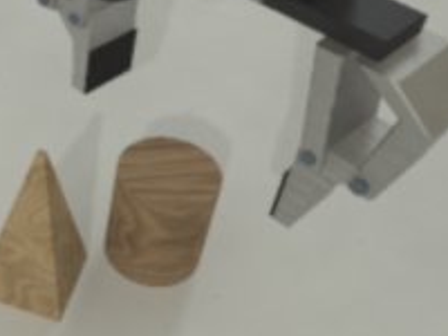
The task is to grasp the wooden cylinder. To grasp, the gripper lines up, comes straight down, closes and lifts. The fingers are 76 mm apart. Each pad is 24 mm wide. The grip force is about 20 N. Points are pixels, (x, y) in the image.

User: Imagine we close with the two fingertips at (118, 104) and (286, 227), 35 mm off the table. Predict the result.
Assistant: It's held firmly, and lifts cleanly.
